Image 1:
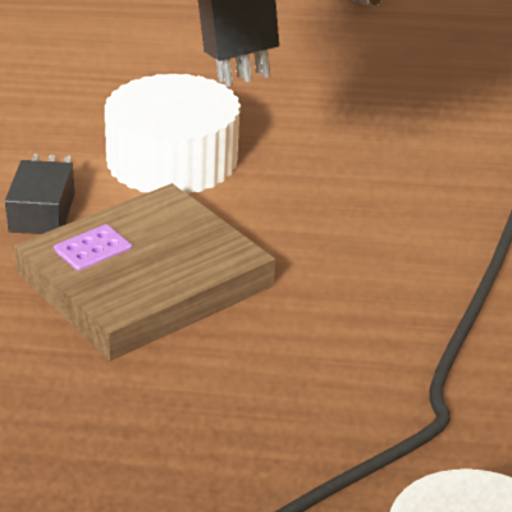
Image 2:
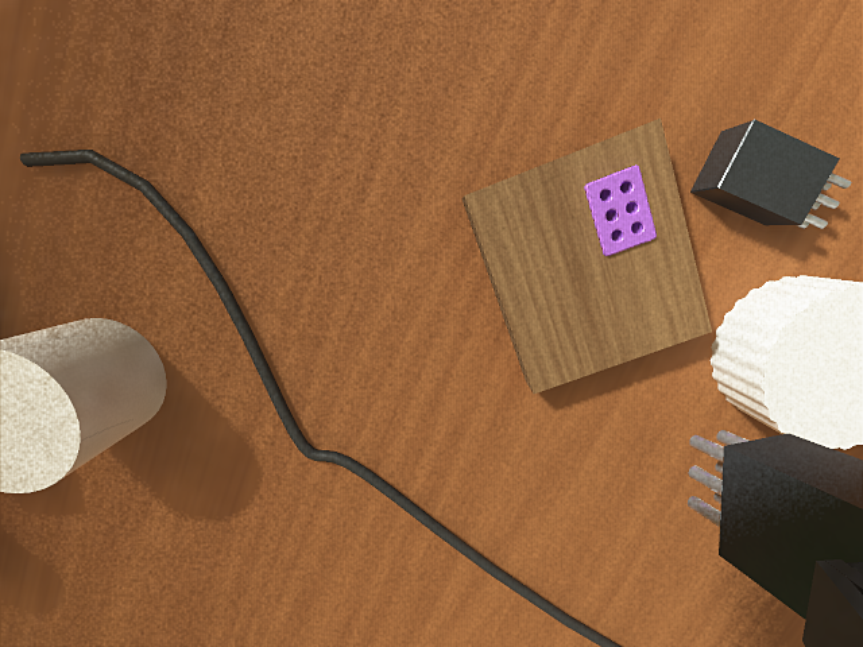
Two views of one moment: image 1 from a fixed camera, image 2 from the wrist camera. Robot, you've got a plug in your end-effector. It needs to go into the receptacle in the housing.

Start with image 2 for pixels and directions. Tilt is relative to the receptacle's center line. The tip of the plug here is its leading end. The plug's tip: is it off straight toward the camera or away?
Toward, by 11°.
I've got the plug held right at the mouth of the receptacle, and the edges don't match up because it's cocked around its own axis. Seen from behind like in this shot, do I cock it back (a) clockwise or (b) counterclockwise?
b
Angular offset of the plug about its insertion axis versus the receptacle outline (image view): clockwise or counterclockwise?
clockwise
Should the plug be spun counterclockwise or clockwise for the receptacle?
Counterclockwise
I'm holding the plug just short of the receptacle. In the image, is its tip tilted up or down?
Down
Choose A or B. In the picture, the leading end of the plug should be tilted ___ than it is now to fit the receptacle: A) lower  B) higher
B
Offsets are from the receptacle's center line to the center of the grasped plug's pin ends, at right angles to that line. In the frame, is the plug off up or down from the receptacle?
down
